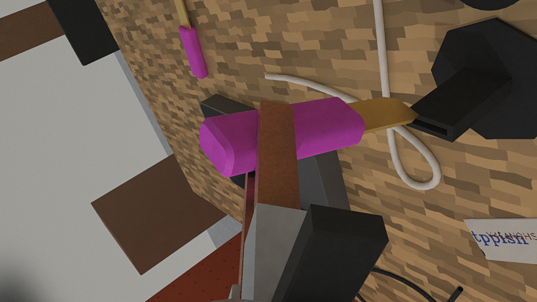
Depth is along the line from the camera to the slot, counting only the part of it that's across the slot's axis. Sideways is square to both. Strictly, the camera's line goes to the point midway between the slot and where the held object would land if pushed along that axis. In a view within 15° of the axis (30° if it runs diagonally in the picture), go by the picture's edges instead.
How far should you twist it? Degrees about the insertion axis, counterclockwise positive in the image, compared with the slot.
+17
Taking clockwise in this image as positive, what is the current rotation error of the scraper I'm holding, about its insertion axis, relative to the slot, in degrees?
+17°
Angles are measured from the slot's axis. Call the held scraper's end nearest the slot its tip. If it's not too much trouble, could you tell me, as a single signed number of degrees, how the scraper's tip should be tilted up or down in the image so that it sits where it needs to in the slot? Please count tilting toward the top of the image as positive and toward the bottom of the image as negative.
+15°
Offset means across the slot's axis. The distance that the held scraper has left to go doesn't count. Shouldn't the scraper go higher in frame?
No
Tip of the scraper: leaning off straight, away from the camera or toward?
Away
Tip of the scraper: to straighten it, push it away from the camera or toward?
Toward
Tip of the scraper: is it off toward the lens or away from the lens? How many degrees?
Away from the lens, 15°
